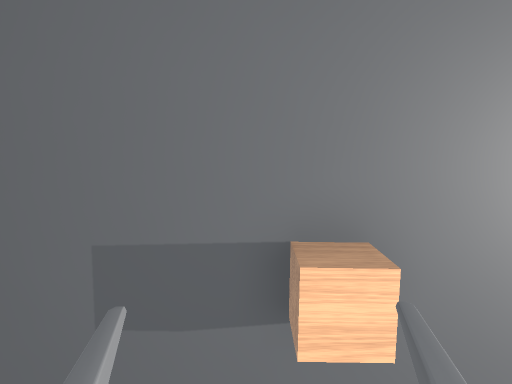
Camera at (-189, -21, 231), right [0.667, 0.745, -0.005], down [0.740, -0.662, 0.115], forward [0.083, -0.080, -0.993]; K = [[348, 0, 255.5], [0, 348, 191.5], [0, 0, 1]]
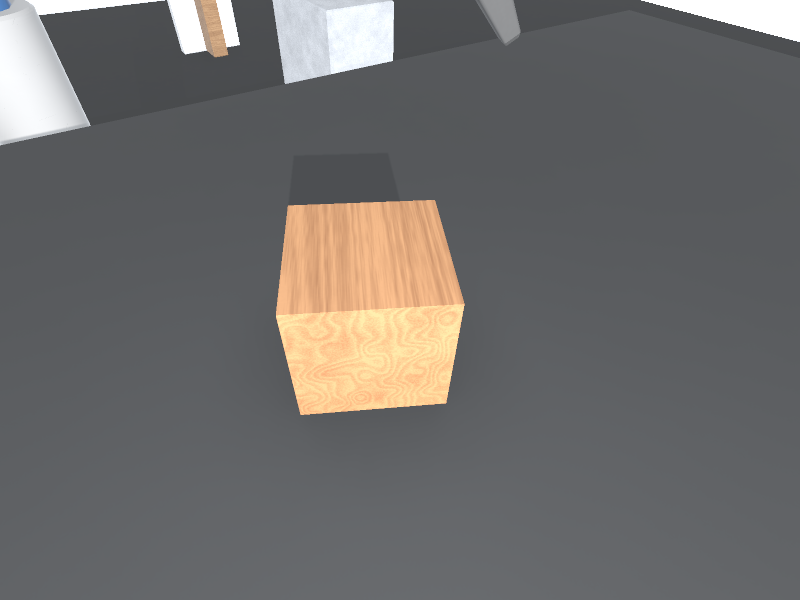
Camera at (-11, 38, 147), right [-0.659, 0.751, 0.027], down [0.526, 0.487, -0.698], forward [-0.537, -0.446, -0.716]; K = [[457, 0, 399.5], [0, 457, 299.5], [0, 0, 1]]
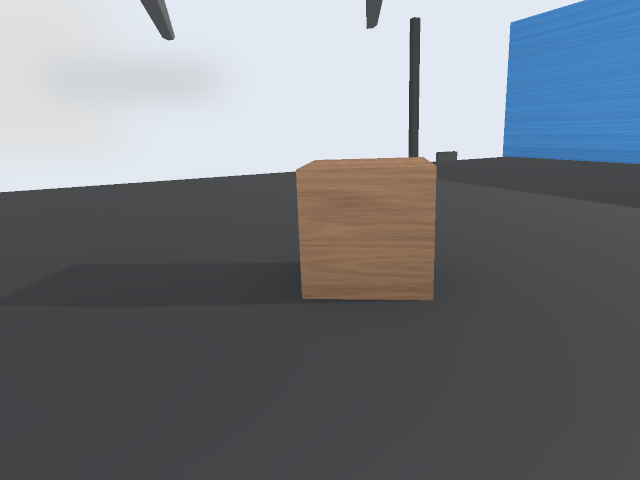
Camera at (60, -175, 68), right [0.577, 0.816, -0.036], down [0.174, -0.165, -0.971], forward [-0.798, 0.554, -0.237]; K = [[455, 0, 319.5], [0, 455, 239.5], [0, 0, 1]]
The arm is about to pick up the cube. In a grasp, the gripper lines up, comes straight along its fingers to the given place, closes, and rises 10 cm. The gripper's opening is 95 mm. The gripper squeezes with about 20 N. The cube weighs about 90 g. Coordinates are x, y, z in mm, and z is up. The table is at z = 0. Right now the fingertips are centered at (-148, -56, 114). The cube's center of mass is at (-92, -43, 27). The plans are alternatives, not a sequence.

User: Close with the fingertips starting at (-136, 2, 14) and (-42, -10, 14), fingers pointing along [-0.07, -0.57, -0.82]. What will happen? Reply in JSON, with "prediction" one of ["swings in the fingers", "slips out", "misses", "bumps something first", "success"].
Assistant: {"prediction": "misses"}

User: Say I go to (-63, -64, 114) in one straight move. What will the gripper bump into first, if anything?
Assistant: Nothing

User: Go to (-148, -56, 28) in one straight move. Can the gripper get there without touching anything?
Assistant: No.

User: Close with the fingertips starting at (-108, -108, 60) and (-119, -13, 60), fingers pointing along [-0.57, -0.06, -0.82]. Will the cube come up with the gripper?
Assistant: No

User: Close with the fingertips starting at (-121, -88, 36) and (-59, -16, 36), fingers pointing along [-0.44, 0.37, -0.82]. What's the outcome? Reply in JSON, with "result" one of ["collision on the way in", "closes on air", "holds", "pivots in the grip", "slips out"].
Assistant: {"result": "holds"}

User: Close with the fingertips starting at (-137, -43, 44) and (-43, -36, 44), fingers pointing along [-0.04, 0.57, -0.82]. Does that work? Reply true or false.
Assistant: true
